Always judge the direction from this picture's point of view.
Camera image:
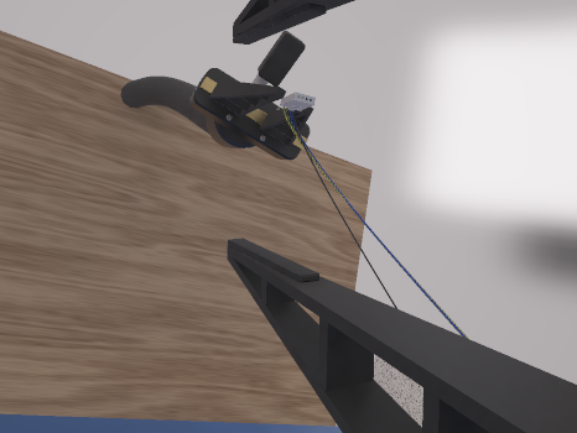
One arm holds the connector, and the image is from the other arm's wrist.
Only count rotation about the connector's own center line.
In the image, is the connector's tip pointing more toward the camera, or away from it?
Toward

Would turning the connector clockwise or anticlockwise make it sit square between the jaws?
Clockwise
